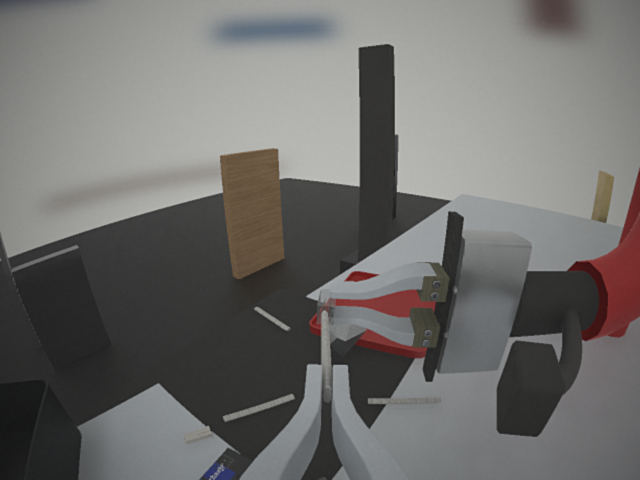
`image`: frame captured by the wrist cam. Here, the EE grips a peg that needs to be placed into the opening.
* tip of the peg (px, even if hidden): (324, 315)
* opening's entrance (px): (325, 315)
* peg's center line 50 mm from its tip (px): (326, 359)
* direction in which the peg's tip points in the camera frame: [0.00, -0.13, 0.99]
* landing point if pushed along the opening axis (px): (327, 299)
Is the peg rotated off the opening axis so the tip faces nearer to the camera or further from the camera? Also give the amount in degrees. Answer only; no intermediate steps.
further, 10°
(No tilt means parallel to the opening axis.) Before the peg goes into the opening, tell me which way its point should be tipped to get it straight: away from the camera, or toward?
Toward
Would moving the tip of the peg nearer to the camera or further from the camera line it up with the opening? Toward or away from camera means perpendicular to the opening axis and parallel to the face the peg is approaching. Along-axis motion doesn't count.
further
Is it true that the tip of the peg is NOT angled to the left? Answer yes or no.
no
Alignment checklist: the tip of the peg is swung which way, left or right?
left
